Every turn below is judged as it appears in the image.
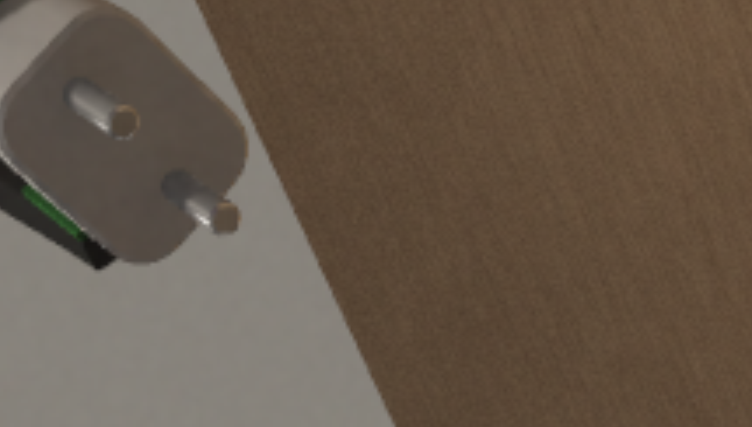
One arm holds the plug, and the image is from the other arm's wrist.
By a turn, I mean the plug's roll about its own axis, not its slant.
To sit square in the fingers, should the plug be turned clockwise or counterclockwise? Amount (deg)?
Clockwise, 18°
